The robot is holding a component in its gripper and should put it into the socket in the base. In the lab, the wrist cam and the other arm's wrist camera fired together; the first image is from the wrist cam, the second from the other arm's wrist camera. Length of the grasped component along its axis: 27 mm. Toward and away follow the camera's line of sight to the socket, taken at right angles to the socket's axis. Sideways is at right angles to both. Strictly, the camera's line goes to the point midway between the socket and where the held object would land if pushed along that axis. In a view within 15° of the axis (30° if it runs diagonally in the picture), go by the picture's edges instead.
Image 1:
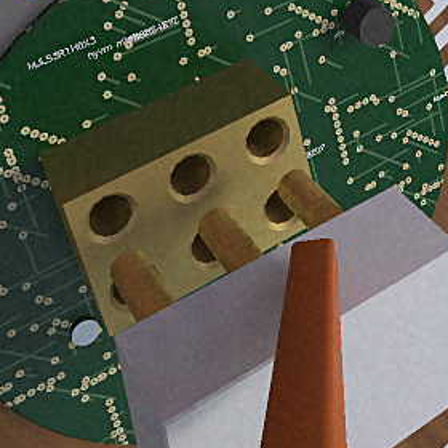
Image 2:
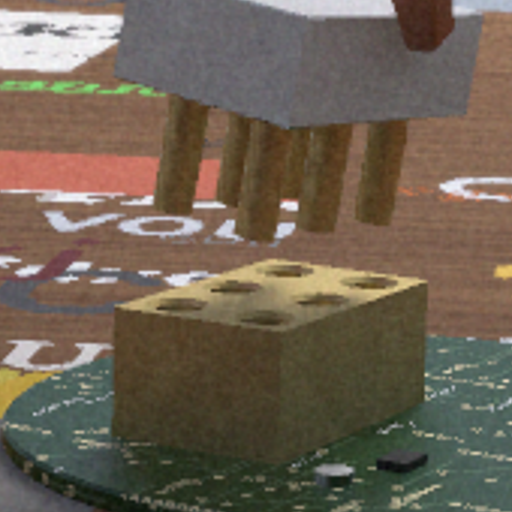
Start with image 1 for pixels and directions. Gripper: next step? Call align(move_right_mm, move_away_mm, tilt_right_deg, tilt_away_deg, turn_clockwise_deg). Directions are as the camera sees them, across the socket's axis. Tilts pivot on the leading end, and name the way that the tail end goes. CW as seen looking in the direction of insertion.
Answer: align(1.7, -0.1, -1, -8, -5)
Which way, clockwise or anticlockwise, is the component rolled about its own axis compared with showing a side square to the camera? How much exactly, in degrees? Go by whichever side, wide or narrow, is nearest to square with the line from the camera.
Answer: clockwise, 20 degrees
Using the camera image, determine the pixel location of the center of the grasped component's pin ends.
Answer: [219, 258]
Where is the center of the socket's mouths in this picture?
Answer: [202, 212]
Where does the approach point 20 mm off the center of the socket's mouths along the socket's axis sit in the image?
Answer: [261, 293]
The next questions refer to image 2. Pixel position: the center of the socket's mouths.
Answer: [275, 293]
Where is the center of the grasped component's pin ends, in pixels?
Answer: [274, 215]
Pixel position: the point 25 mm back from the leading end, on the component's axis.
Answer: [309, 9]
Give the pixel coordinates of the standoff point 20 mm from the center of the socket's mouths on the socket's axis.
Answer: [279, 127]
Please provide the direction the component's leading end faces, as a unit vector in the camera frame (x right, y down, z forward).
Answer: [-0.18, 0.97, 0.15]
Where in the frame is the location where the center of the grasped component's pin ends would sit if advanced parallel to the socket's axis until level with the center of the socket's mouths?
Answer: [272, 296]
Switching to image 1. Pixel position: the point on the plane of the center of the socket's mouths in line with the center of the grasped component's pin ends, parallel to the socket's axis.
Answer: [193, 220]
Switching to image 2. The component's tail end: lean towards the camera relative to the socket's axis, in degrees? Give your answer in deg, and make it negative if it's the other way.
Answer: +1
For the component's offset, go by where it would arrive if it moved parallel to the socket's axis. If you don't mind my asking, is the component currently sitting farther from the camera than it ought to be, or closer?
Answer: closer
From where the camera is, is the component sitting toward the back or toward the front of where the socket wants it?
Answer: front
